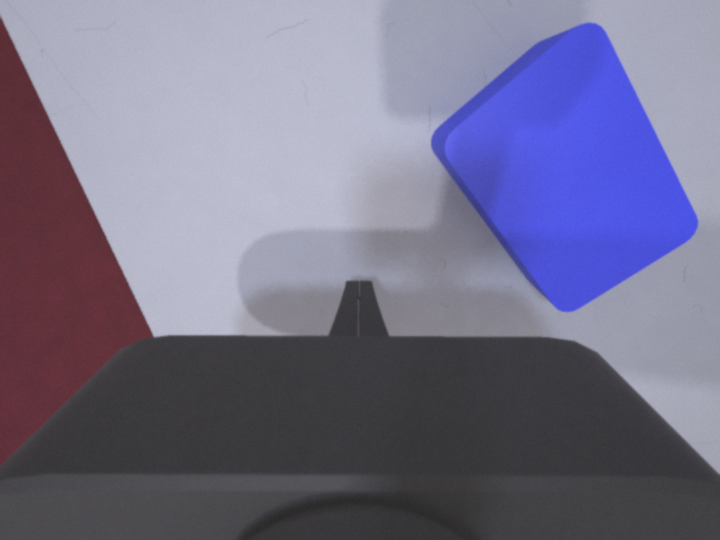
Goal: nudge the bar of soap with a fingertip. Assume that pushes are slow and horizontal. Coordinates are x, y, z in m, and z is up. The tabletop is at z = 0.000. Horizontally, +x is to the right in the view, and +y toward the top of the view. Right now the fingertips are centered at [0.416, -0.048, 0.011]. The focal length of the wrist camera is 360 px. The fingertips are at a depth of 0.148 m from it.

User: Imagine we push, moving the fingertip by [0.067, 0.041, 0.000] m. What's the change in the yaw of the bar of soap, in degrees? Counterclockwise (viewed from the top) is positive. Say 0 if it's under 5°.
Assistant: 0

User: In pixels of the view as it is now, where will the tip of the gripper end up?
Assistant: [541, 196]

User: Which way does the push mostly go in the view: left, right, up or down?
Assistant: right

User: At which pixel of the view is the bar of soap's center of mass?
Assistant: [557, 183]

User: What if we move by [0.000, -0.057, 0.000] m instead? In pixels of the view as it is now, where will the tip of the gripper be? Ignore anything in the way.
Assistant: [359, 404]

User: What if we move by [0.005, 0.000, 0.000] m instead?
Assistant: [370, 296]
